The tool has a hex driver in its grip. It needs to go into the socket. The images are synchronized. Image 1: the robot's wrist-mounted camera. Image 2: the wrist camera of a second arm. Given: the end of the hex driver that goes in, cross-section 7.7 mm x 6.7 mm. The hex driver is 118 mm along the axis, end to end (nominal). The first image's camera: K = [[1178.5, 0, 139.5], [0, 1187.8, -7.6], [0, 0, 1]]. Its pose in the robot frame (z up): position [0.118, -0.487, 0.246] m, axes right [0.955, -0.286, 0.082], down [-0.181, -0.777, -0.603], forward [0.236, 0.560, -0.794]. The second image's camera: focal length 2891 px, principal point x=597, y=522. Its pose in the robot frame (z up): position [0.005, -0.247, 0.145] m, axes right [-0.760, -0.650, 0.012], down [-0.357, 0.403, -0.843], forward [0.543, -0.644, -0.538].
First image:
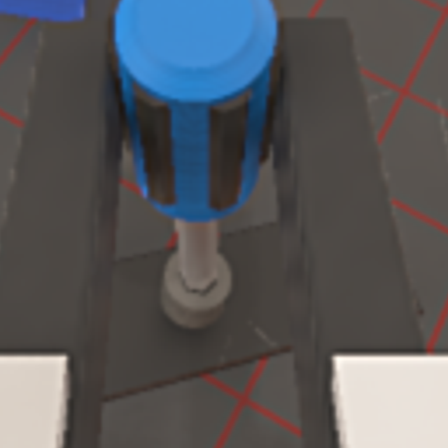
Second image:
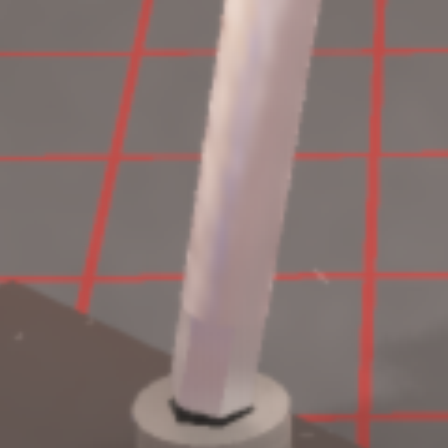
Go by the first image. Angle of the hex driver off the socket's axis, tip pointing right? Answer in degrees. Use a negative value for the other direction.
+5

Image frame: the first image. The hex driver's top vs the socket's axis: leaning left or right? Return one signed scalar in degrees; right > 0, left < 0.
-5

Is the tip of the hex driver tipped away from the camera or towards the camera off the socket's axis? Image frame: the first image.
Away

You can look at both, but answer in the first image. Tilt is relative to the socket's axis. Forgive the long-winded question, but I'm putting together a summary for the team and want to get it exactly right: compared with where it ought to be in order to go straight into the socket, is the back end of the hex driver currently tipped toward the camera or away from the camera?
Toward

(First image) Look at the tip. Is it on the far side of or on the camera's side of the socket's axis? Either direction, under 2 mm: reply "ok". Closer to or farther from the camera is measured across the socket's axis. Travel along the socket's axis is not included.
ok
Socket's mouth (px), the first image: x=198, y=276
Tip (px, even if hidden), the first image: x=198, y=274
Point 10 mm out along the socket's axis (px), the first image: x=204, y=256
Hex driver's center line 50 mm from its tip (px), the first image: x=197, y=196
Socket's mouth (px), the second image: x=211, y=405
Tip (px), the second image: x=209, y=398
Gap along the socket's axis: 0.001 m
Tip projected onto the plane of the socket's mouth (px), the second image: x=210, y=406
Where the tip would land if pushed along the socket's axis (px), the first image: x=198, y=276
